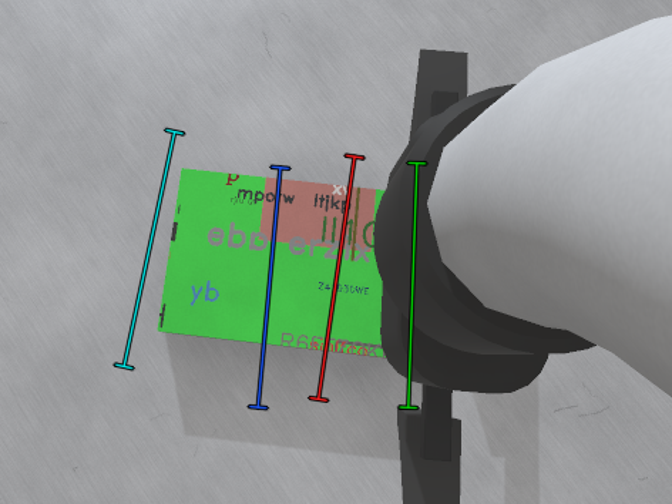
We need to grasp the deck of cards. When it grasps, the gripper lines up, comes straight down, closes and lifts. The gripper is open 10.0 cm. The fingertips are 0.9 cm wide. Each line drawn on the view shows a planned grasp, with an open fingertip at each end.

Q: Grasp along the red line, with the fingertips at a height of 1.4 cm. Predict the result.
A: It's held firmly, and lifts cleanly.
